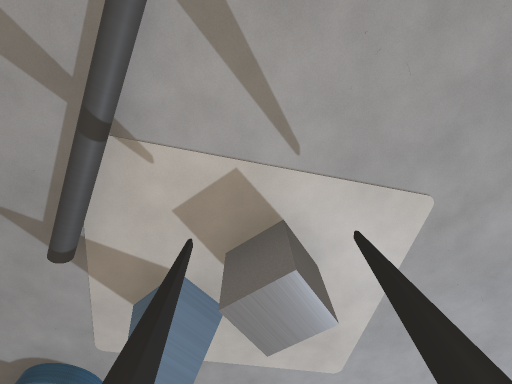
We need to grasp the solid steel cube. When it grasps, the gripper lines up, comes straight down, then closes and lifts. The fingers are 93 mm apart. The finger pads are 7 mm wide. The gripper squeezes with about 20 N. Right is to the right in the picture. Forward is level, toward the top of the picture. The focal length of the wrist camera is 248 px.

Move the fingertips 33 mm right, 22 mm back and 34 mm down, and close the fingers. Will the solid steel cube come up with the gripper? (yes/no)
no

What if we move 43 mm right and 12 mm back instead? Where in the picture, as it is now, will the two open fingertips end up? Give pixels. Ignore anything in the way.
[267, 256] and [422, 249]
